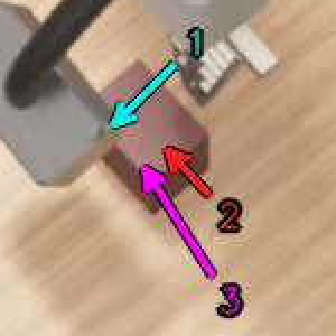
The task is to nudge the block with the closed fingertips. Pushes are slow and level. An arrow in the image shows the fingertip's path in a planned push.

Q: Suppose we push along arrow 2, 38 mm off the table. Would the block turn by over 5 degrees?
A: No
